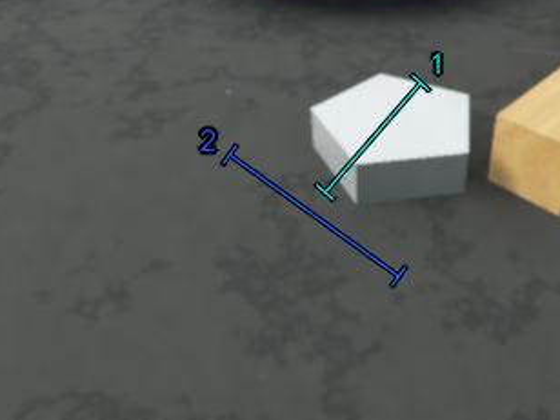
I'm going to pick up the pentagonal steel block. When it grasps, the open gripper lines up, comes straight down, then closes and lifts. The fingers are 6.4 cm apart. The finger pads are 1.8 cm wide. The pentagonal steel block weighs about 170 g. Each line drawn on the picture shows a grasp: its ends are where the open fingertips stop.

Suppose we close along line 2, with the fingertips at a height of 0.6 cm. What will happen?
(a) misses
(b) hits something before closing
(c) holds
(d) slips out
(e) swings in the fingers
a
